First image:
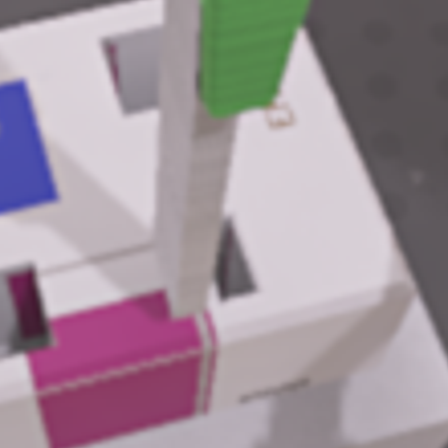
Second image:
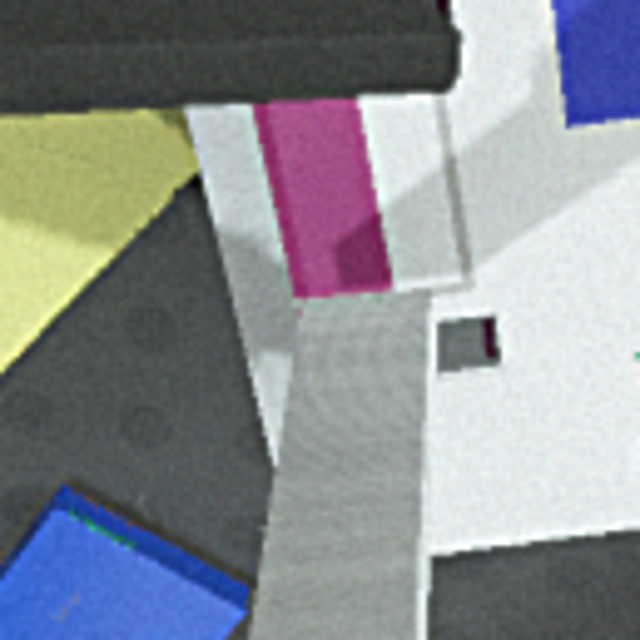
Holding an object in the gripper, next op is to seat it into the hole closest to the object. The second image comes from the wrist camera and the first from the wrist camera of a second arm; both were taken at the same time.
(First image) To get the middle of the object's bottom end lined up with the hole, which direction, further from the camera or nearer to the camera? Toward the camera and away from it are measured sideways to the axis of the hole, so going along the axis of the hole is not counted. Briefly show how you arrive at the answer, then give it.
The first image: leading end at (179, 276), hole at (226, 256)
The second image: leading end at (369, 315), hole at (432, 352)
Let g be the gap along the axis, d the offset away from the first image's camera, and s the offset to the right in the first image
s ≈ -6.7 mm
In the first image it looks -3.8 mm out along the axis: 0.46 g + 0.89 d + 0.04 s = -3.8
In the second image it looks -6.0 mm across the axis (right is positive): 0.97 d - 0.25 s = -6.0
Solving: g = 7.6 mm, d = -7.9 mm
Answer: Further
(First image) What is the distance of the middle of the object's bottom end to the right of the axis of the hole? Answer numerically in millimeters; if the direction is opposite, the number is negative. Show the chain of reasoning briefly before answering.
Leading end at (179, 276), hole at (226, 256)
Gap along the axis ≈ 7.4 mm
Pushed straight in, it lands at (178, 297)
Its miss has a component of 43.6 px to the left
Scale that way ≈ 6.51 px/mm
Offset = 43.6 / 6.51 = 6.7 mm
Answer: -6.7
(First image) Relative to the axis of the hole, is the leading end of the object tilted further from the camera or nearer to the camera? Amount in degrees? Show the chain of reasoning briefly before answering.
If it were straight, the object would be seen about 26° from end-on
It's seen about 25° from end-on
Its back end leans 26 - 25 = 1° nearer to the camera, so its leading end points further from the camera
Answer: 1 deg further
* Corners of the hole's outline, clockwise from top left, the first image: (194, 223), (231, 213), (259, 290), (220, 300)
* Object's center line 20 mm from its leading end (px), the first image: (185, 212)
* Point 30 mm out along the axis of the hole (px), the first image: (241, 151)
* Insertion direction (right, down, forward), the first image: [0.01, 0.46, 0.89]
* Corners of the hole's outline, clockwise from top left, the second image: (360, 335), (494, 317), (502, 368), (370, 386)
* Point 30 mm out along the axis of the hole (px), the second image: (434, 516)
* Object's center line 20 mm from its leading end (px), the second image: (359, 425)
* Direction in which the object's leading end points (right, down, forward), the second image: [-0.01, -0.61, 0.79]
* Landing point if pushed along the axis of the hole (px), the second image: (371, 279)
